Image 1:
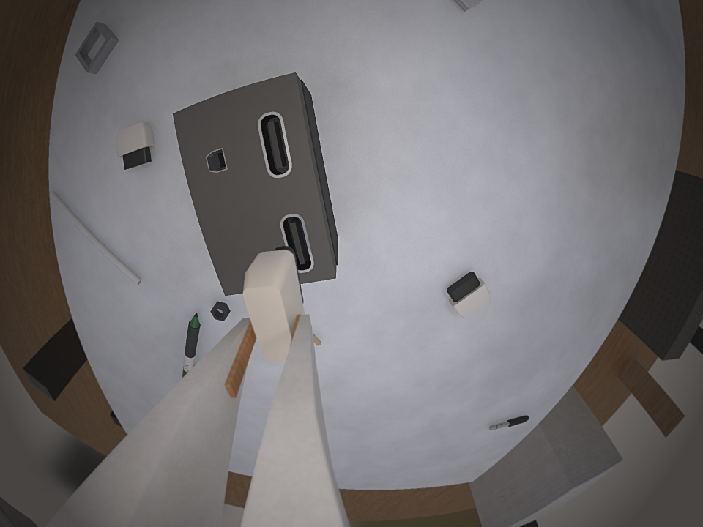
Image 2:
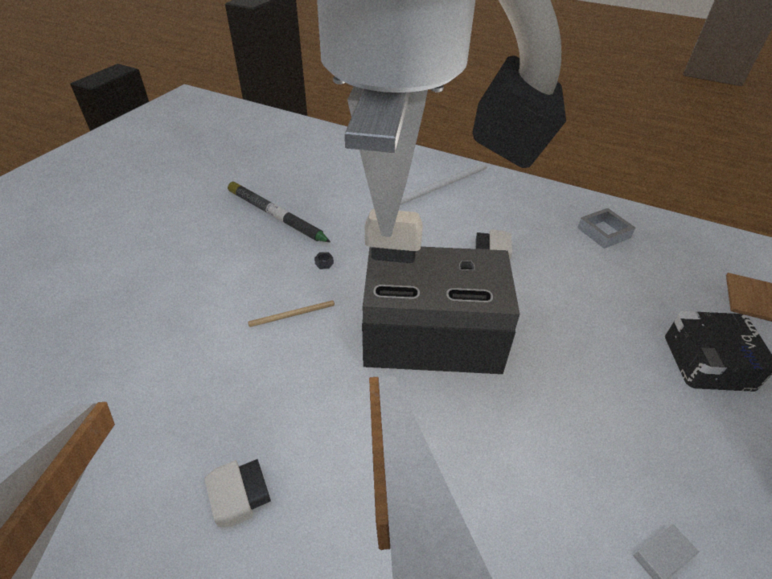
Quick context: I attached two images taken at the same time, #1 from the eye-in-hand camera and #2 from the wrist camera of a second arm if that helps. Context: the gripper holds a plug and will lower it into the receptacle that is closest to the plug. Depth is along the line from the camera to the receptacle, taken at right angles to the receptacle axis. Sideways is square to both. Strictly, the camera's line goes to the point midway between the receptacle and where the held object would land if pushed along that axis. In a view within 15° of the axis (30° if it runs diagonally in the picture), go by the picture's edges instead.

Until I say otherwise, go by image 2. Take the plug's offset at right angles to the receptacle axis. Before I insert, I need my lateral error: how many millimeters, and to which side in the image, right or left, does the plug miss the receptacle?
3 mm, left
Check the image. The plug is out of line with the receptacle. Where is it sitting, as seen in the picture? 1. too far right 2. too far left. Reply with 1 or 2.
2
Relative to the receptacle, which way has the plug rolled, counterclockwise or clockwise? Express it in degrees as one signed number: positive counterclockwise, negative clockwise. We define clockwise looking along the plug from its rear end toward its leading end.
-5
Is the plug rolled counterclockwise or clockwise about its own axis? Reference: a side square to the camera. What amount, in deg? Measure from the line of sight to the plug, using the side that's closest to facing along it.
Clockwise, 7°
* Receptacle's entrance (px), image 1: (297, 244)
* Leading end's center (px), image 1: (288, 278)
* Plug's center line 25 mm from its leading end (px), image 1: (273, 322)
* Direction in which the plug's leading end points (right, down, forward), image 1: [-0.03, -0.42, 0.91]
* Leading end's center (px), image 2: (393, 257)
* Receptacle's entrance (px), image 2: (396, 291)
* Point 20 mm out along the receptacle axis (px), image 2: (397, 266)
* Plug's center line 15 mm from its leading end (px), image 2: (393, 235)
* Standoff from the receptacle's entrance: 26 mm
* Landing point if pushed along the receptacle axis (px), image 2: (391, 291)
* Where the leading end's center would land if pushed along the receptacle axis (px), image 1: (298, 250)
